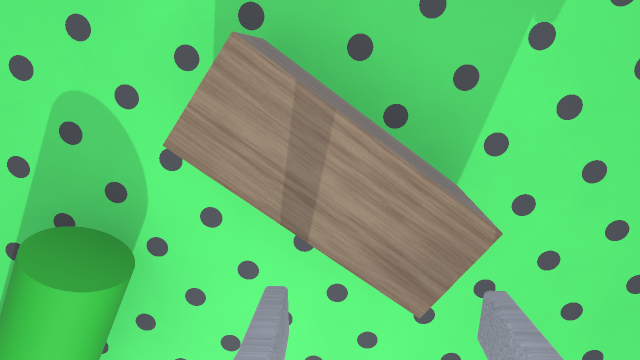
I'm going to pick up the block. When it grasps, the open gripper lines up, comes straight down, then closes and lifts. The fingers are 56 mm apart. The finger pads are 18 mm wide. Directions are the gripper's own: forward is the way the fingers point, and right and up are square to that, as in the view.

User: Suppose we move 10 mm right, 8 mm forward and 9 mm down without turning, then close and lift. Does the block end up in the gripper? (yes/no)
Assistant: no
